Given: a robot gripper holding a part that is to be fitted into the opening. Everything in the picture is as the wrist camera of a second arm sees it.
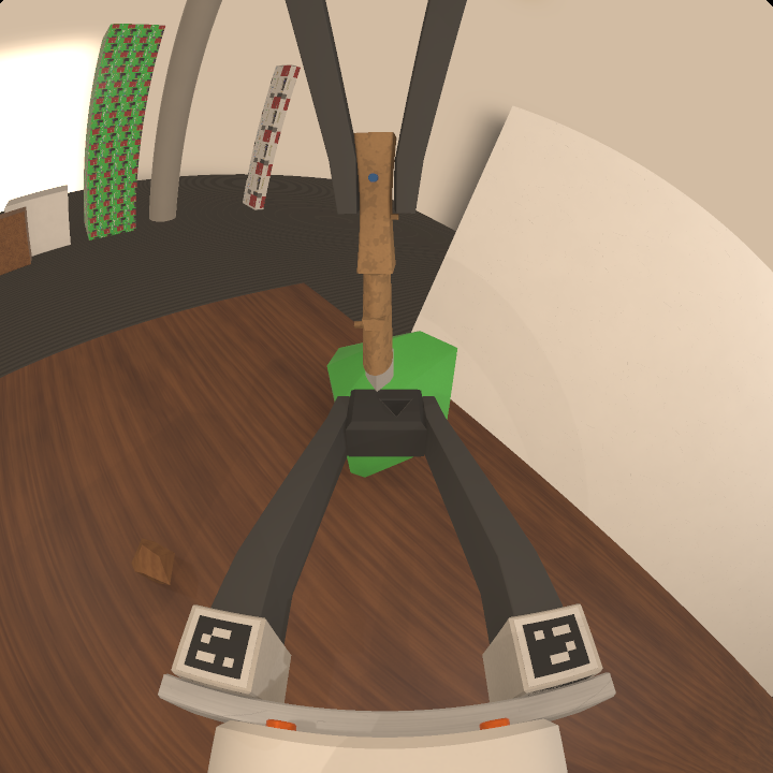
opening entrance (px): (396, 404)
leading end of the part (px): (378, 384)
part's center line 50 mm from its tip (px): (377, 251)
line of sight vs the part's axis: 56.2 deg
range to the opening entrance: 13.3 cm
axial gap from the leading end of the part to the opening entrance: 8.5 mm
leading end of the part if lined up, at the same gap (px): (396, 386)
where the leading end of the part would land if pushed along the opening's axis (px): (378, 402)
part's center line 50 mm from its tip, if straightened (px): (377, 251)

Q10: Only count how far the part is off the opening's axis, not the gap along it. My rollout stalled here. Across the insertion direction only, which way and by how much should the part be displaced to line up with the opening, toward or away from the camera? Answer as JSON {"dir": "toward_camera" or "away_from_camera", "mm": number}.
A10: {"dir": "toward_camera", "mm": 1.3}

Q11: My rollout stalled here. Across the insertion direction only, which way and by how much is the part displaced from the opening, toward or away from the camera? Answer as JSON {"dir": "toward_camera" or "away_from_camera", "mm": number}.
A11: {"dir": "away_from_camera", "mm": 1.3}

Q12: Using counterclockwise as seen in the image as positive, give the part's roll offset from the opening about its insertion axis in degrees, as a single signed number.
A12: -5.6

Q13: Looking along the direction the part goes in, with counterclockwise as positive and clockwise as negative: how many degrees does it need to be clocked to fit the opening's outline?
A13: 5.6°

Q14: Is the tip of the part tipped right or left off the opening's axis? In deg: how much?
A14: 0.0 deg

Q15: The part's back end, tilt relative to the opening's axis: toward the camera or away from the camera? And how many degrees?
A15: 0.0 deg
